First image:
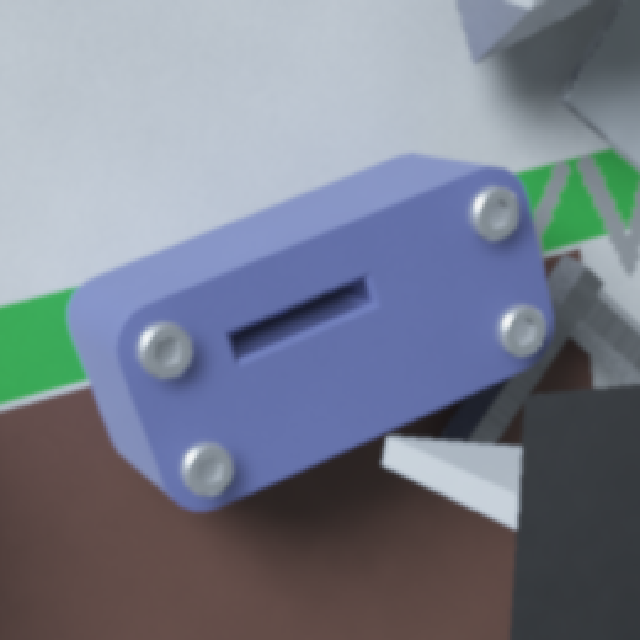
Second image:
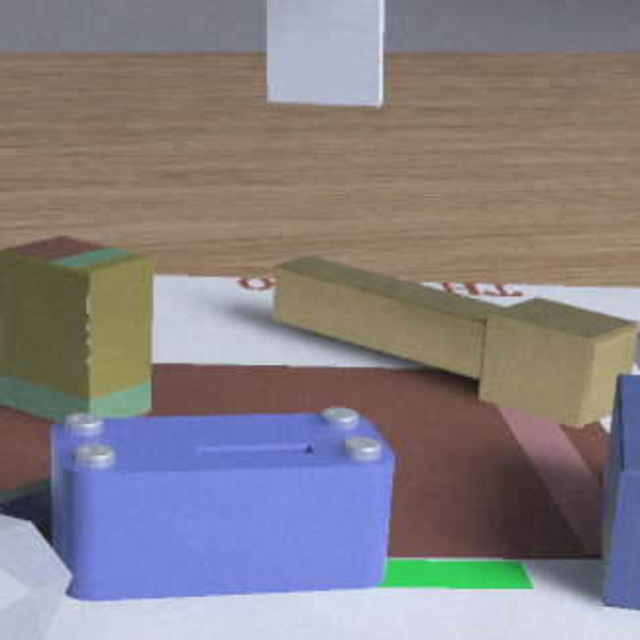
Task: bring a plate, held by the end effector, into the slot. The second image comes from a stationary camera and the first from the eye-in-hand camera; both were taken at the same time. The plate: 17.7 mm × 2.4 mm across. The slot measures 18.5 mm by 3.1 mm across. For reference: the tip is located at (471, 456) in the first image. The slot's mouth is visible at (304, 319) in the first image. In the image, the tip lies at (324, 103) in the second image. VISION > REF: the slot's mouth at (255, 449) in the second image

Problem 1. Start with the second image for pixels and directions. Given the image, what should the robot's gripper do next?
Swing the plate's back end 3 degrees right, pivoting on its tip. Turn it 28 degrees counterclockwise, as seen from its back end. Shift the plate 8.3 mm left and 1.1 mm towards the camera. Then slide it straight in.
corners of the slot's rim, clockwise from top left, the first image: (232, 335), (367, 279), (374, 303), (240, 360)
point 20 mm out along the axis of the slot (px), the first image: (374, 349)
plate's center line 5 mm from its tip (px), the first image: (503, 470)
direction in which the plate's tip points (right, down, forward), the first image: [-0.47, -0.34, 0.82]
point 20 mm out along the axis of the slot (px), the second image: (260, 334)
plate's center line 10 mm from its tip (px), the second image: (324, 36)
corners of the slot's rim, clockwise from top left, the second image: (199, 448), (306, 445), (310, 451), (202, 454)
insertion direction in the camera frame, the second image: [-0.05, 0.91, 0.42]
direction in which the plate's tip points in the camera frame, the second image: [0.01, 0.91, 0.42]
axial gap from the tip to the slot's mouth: 57.2 mm
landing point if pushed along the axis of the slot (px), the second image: (304, 450)
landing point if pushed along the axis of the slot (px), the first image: (240, 338)
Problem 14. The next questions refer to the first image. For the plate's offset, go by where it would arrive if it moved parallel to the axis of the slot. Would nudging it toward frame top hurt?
No
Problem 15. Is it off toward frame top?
No
